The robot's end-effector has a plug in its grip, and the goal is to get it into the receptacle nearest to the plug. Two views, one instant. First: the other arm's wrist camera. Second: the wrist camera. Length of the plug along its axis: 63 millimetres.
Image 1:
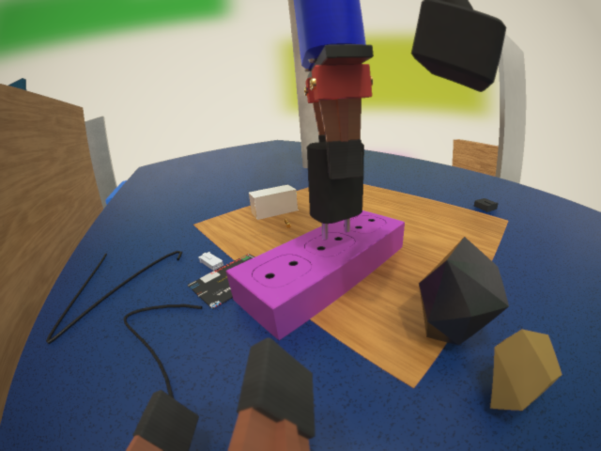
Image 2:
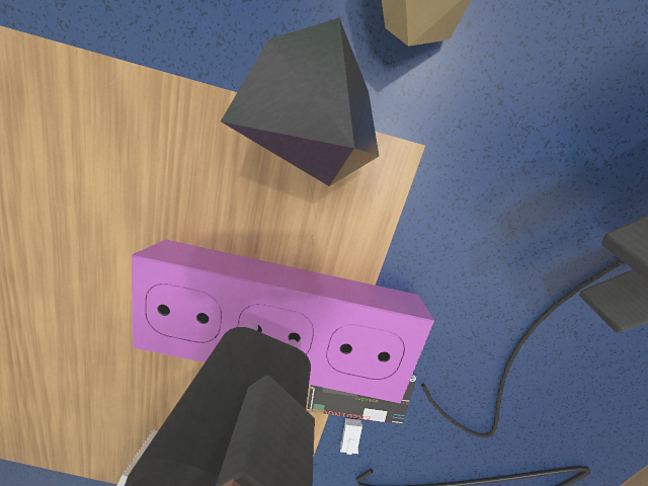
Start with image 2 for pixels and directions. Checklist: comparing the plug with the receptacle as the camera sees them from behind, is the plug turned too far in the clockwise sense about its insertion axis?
Yes
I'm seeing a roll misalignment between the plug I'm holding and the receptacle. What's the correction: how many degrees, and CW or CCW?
13° CCW
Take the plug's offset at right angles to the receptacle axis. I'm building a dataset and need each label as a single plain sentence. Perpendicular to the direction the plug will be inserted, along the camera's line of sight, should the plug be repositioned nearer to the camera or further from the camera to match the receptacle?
It should be repositioned further from the camera.
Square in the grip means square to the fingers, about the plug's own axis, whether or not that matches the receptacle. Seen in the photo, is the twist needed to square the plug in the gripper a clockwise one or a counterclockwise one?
It's a clockwise twist.
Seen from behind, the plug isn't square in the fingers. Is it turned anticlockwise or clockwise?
anticlockwise
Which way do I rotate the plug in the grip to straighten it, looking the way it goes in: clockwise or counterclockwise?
clockwise
